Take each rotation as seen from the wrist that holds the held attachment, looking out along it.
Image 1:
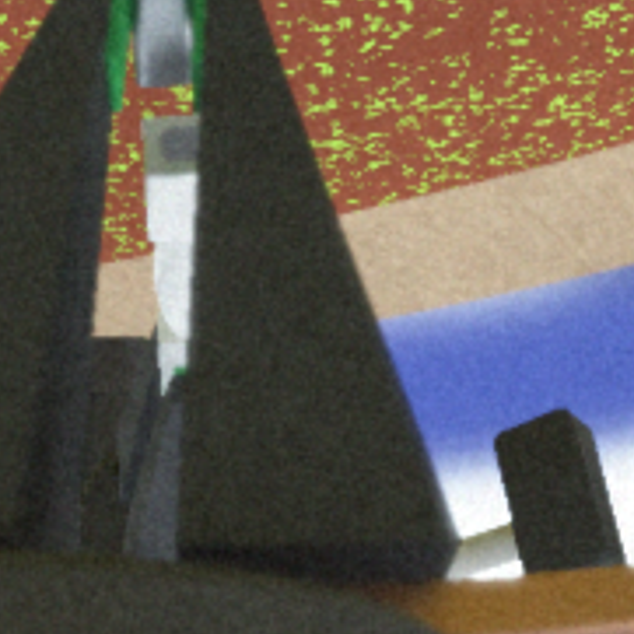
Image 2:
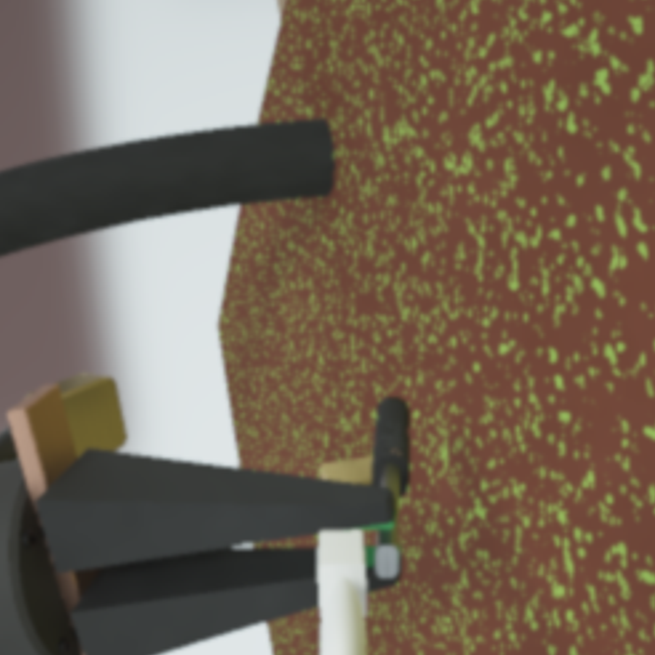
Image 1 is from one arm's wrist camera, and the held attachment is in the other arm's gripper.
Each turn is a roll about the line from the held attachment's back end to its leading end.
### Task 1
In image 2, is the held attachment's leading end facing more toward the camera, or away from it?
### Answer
Away
